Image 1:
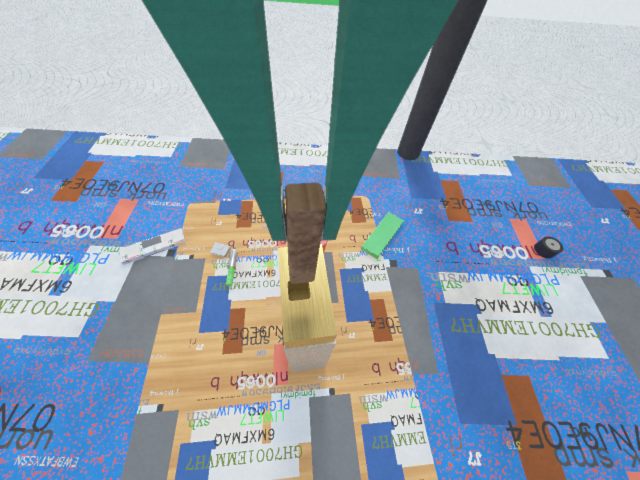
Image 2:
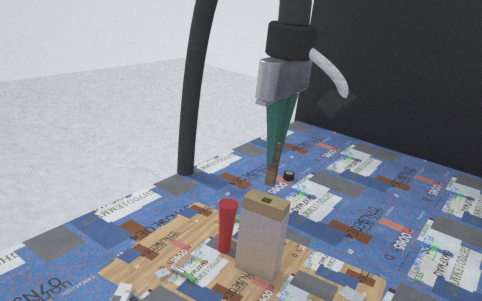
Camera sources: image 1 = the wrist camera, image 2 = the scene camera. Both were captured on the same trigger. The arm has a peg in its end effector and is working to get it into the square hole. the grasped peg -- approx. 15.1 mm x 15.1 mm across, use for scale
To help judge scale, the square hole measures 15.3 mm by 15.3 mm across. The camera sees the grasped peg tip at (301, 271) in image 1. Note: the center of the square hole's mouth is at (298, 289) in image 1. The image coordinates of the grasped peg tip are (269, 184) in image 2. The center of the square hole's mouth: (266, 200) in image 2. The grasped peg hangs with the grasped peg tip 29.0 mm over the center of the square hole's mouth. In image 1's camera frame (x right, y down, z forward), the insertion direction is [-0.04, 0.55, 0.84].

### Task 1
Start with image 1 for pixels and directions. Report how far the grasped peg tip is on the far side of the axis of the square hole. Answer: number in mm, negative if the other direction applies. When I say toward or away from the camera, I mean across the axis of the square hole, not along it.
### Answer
-1

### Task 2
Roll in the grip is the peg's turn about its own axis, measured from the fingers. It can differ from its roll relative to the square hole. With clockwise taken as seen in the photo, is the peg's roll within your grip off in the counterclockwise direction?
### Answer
Yes

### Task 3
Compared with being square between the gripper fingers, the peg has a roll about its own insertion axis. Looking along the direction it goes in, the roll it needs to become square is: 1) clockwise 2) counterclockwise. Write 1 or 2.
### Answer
1

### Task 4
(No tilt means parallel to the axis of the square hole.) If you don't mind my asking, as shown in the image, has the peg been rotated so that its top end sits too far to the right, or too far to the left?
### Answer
Its top end sits 2° too far to the right.

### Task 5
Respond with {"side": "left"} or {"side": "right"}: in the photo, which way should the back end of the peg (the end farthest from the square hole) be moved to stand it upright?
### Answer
{"side": "left"}

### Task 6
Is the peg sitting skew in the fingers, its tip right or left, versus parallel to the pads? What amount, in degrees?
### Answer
left, 2°

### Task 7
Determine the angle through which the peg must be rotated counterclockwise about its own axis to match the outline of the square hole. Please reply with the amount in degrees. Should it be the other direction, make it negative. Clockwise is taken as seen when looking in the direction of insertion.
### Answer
-1
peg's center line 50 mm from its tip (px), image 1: (303, 221)
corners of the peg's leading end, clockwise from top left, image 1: (288, 262), (311, 260), (314, 281), (290, 283)
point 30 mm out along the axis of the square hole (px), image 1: (297, 270)
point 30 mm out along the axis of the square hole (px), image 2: (269, 183)
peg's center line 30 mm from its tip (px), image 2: (272, 166)
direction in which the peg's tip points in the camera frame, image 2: [-0.11, 0.92, 0.37]
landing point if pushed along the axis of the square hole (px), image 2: (267, 199)
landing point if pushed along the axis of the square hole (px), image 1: (302, 290)
